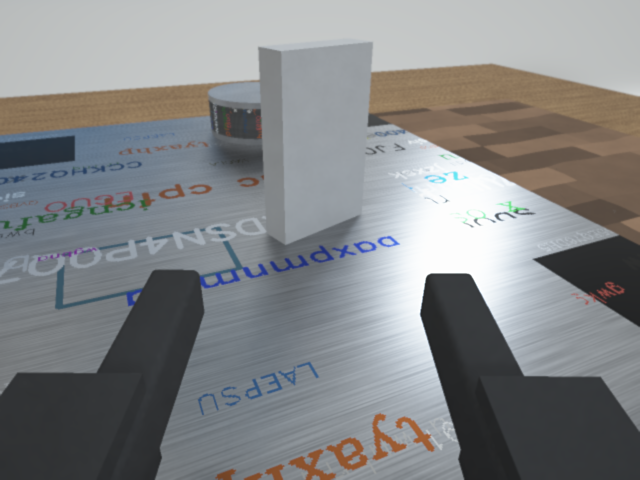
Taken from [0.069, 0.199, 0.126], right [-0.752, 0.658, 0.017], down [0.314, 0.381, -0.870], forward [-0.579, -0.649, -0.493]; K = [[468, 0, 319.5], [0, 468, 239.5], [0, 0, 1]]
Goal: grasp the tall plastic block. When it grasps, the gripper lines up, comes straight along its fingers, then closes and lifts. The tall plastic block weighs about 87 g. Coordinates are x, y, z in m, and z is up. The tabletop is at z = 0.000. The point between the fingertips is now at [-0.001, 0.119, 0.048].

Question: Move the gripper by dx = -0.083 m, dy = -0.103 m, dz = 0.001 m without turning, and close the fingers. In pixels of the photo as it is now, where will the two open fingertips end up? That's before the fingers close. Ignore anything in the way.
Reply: [247, 140] and [364, 141]

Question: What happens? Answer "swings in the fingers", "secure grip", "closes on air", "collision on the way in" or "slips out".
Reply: secure grip

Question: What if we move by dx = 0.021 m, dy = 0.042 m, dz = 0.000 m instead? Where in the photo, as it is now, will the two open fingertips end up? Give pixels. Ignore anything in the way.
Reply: [215, 429] and [526, 431]

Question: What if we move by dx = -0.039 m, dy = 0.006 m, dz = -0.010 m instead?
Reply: [323, 279] and [508, 281]

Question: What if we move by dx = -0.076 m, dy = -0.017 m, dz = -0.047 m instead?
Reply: [347, 296] and [484, 297]

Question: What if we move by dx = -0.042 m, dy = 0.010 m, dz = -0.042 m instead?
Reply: [334, 354] and [502, 356]
